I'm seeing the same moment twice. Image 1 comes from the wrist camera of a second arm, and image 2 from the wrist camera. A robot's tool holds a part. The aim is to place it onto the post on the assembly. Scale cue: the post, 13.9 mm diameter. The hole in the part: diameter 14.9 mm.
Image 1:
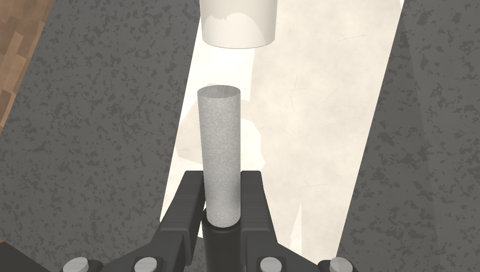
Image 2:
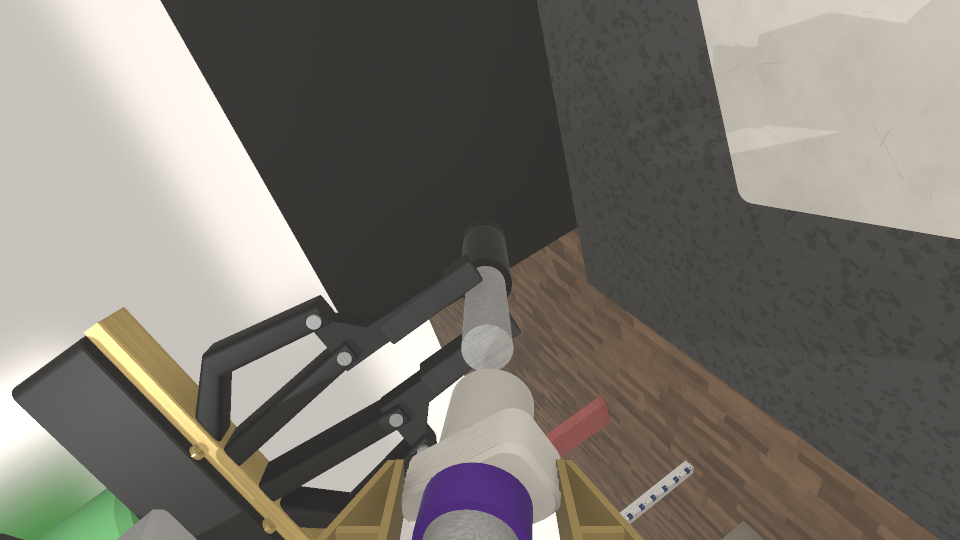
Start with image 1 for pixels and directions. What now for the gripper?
Tilt the part's rear end 7 degrees farther from the camera, pivoting on its leading end. Shift the part 6 mm left and 4 mm farther from the camera. Then push it straight on.
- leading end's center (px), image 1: (238, 38)
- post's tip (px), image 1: (218, 91)
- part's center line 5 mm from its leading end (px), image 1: (238, 19)
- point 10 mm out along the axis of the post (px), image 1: (217, 59)
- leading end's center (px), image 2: (492, 404)
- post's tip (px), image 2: (487, 348)
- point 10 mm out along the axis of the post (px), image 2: (487, 365)
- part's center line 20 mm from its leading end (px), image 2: (484, 458)
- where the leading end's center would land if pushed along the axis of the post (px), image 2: (490, 372)
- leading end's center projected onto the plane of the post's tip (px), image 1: (238, 94)
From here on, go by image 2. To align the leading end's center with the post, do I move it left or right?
left
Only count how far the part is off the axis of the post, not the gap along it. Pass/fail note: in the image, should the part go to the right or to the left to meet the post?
To the left
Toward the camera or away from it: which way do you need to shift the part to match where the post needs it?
Toward
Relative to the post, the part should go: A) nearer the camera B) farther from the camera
A
